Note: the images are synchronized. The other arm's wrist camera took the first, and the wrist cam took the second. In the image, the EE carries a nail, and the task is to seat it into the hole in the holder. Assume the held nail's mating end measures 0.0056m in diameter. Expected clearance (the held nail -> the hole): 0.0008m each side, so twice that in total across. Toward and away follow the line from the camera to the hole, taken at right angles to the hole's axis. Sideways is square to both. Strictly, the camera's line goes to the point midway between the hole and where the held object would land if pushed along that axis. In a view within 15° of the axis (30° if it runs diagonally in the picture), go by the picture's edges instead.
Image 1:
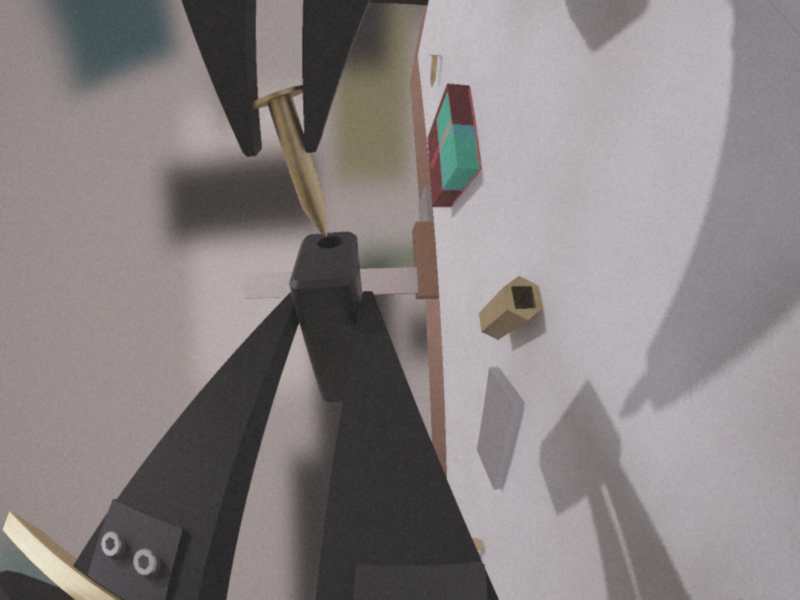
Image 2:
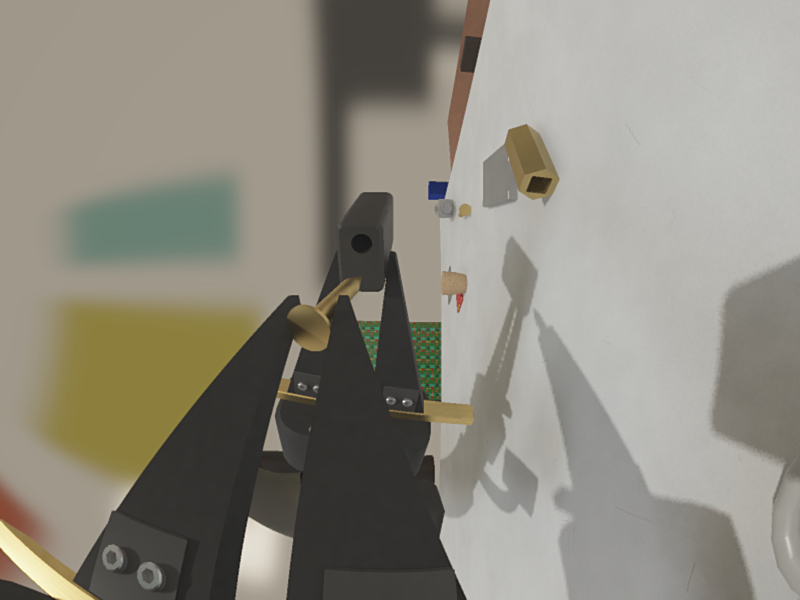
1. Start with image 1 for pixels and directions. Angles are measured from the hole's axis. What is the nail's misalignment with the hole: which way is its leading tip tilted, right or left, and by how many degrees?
Right, 11 degrees

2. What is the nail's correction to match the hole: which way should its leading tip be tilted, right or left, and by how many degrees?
Left, 11 degrees

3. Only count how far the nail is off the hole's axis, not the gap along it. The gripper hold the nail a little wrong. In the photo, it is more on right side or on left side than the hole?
Left side

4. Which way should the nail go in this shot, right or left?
It should go right.

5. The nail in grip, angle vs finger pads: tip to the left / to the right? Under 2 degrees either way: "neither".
right

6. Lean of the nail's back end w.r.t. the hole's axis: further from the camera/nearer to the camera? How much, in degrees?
7 degrees further

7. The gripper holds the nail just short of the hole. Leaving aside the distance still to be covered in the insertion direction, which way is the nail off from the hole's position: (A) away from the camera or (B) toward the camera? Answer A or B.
B

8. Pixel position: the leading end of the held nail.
(325, 236)

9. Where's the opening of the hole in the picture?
(330, 242)

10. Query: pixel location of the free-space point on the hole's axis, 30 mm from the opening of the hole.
(318, 130)

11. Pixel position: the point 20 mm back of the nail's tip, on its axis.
(297, 155)

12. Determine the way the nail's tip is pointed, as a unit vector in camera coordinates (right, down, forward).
[0.23, 0.82, 0.53]

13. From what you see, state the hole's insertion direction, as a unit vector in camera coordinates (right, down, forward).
[0.00, 0.80, 0.61]

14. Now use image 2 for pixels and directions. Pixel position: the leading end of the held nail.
(360, 277)

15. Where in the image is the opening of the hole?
(361, 243)

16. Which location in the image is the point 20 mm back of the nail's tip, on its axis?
(333, 303)

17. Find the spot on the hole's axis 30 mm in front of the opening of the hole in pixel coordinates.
(342, 288)

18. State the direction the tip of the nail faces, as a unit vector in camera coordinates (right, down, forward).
[0.26, -0.40, 0.88]

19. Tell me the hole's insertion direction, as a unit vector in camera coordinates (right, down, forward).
[0.05, -0.51, 0.86]

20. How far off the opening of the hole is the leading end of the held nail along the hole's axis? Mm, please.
6.3 mm

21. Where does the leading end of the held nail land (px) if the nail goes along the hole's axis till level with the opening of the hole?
(363, 268)

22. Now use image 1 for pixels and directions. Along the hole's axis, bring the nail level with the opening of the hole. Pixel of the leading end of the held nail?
(328, 259)

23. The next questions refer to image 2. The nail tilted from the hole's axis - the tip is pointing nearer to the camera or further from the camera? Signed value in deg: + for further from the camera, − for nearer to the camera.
1

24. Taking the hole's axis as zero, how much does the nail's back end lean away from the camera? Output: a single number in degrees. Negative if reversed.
-1
